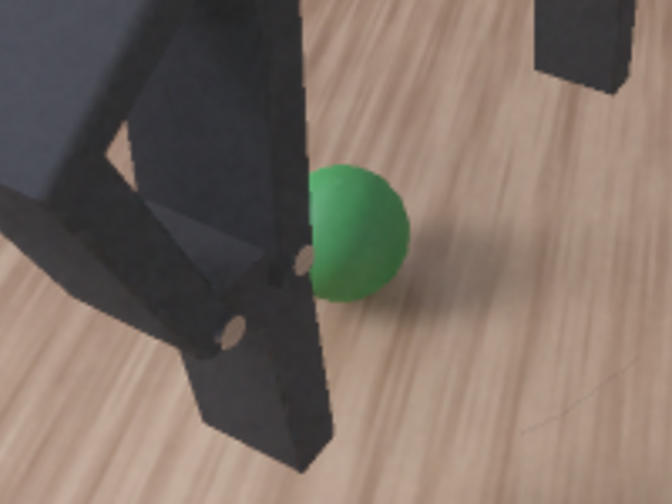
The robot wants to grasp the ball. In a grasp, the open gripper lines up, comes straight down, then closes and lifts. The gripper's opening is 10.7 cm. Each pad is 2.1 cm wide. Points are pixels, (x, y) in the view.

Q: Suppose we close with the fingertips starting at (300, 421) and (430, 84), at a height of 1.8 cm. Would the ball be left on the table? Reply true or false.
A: false
